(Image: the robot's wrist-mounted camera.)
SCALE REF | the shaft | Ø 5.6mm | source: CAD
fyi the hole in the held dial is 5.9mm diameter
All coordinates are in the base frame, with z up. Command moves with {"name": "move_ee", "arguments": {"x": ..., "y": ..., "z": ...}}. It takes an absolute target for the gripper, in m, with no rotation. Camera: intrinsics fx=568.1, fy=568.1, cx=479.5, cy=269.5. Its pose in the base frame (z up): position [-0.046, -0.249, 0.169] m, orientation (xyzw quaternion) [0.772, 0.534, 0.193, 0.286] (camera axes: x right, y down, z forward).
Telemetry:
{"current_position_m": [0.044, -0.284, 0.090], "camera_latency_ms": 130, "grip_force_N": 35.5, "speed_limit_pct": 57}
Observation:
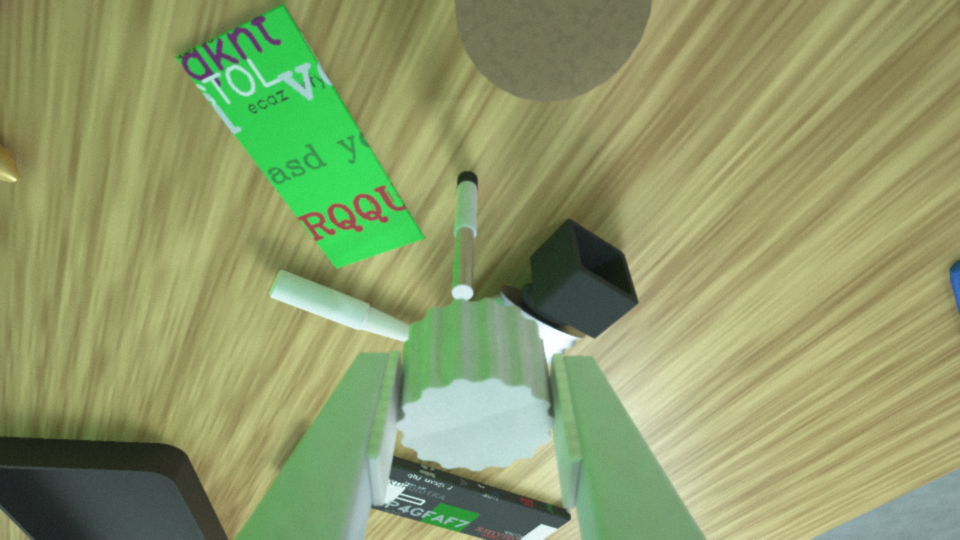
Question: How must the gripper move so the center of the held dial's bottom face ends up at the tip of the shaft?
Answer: {"name": "move_ee", "arguments": {"x": 0.047, "y": -0.289, "z": 0.067}}
